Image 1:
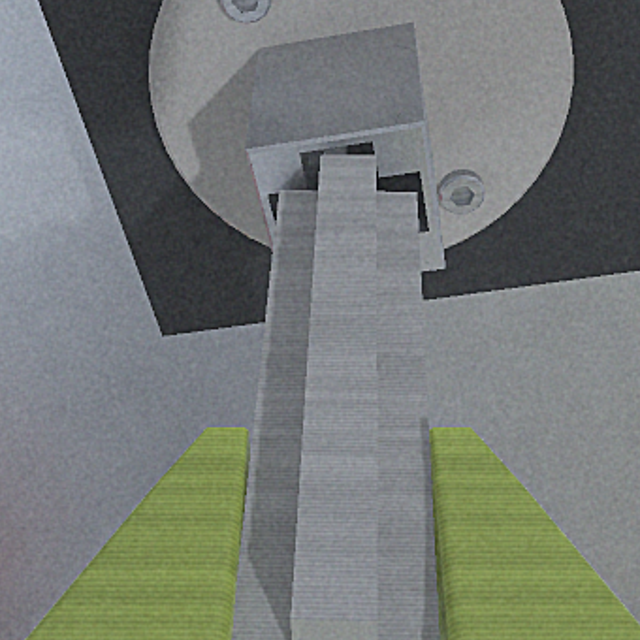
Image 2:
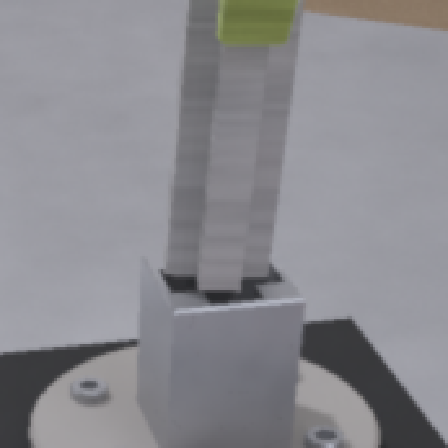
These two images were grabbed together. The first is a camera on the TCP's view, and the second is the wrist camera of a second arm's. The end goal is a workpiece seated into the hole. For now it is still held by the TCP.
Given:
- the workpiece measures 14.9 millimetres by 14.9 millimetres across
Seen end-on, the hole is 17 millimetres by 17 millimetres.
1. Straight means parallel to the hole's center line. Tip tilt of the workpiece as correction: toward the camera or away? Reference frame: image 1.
As correction, the tip should be tilted 2° away from the camera.

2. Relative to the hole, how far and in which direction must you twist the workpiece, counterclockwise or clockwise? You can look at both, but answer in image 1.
Twist it 10° counterclockwise.

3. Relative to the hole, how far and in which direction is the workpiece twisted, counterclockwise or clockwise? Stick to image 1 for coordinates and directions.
It's twisted 10° clockwise.

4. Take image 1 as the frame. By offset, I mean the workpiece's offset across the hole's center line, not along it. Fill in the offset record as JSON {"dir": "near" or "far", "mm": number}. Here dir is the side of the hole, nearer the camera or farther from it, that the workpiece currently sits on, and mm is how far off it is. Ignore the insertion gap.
{"dir": "near", "mm": 1.0}

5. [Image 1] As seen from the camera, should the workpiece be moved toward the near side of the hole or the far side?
far
